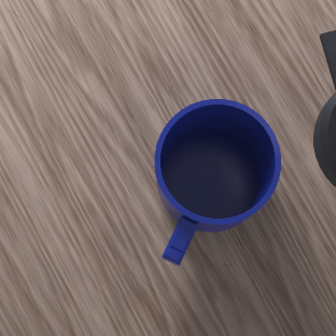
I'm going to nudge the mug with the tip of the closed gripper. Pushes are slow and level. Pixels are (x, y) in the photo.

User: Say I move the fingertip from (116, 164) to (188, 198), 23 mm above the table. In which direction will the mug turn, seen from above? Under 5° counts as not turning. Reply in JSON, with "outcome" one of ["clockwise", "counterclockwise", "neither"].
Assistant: {"outcome": "counterclockwise"}
